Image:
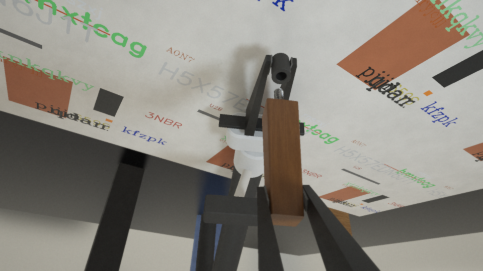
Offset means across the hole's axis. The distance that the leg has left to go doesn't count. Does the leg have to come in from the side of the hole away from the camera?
Yes

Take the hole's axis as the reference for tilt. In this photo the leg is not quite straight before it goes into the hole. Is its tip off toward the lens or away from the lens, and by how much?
Toward the lens, 4.4°

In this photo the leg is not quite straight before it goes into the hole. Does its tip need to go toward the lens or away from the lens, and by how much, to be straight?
Away from the lens, 4.4°

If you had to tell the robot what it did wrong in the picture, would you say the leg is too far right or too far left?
I'd say it's too far left.
